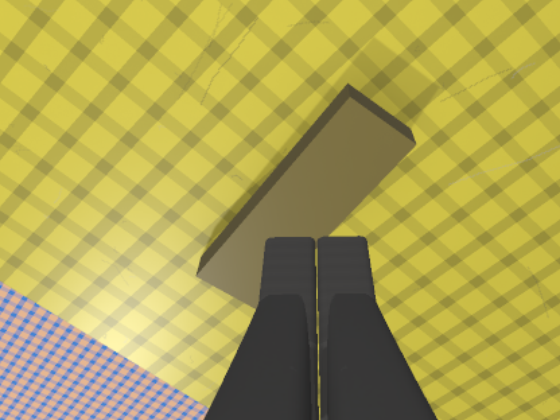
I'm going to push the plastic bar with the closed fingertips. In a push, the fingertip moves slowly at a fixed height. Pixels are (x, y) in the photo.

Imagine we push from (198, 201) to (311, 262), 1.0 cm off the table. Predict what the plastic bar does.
It slides, and turns counterclockwise by about 45° (seen from above).
